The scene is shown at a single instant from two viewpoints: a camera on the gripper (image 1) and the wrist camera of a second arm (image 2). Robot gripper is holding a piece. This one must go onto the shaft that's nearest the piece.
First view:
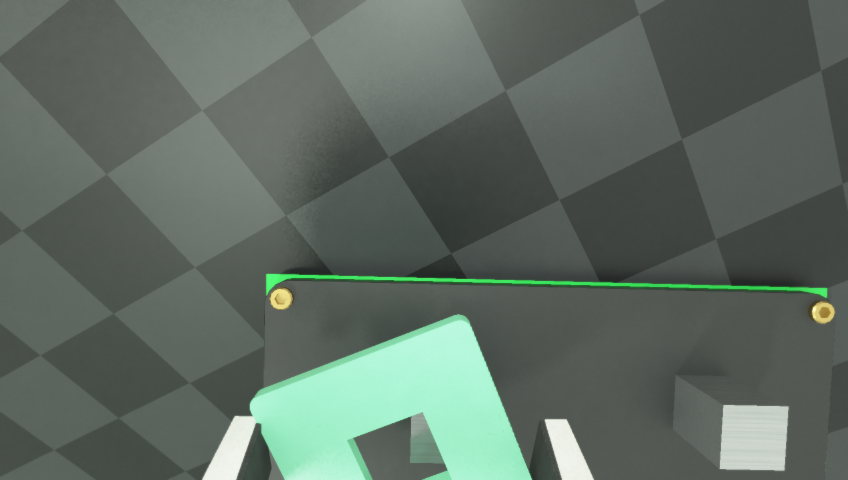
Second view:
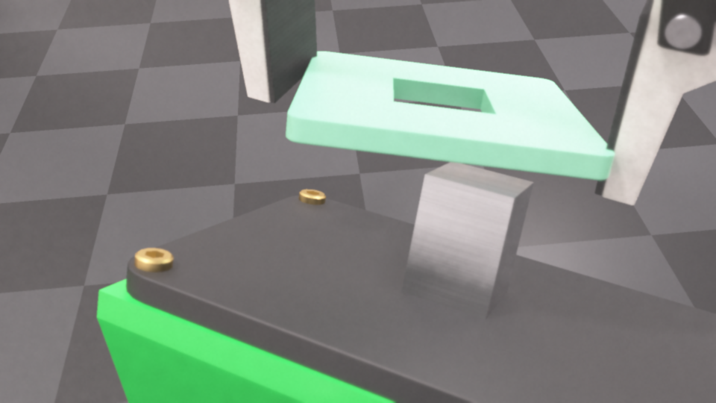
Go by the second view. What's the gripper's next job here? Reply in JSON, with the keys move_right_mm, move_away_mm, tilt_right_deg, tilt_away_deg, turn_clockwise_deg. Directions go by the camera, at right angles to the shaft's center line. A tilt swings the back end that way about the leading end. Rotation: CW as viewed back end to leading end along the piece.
{"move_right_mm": 10.3, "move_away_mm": -2.4, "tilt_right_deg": 2, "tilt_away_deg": 7, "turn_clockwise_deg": 23}
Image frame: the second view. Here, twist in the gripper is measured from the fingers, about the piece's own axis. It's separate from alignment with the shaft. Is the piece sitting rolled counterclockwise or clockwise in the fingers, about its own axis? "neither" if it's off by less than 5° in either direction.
Counterclockwise
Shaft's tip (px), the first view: (443,431)
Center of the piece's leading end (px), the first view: (400,449)
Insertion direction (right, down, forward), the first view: [-0.01, -0.05, 1.00]
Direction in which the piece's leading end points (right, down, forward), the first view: [-0.01, -0.17, 0.99]
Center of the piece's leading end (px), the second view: (438,116)
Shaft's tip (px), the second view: (481,178)
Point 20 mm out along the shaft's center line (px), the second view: (504,73)
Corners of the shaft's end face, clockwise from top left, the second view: (425,174), (452,161), (533,182), (514,198)
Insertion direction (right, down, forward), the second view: [-0.17, 0.95, 0.28]
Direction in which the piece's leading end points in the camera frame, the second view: [-0.12, 0.92, 0.38]
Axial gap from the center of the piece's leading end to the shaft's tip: 9.6 mm
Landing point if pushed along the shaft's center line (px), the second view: (428,164)
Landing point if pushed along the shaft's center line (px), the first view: (402,431)
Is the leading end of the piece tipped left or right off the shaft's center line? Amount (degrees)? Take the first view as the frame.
0°
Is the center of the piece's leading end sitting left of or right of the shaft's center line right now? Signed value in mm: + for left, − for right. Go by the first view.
10.6
